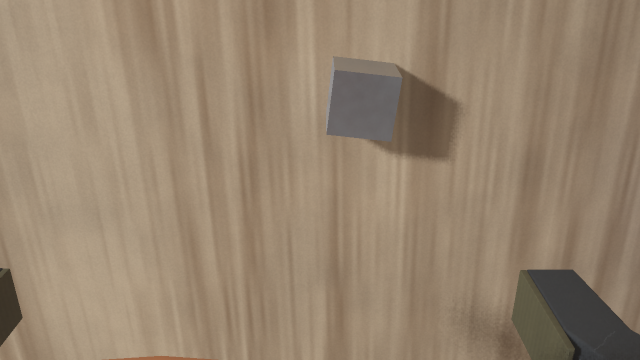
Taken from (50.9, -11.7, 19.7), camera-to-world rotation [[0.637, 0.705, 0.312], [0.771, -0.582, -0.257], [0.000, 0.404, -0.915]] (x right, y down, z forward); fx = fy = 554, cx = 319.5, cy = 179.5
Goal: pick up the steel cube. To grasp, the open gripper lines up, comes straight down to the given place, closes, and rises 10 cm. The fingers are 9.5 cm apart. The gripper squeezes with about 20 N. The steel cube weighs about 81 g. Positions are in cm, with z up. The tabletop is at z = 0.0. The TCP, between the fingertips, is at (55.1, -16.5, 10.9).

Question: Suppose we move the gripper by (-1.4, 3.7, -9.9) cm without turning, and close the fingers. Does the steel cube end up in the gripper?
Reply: No.

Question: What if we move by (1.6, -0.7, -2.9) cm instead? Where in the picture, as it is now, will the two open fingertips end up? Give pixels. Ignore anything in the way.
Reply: (108, 279) and (486, 280)

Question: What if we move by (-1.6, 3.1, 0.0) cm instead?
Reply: (53, 133) and (620, 135)

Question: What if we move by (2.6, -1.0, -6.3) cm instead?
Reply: (165, 245) and (467, 246)

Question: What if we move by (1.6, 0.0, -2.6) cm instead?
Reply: (124, 272) and (515, 273)
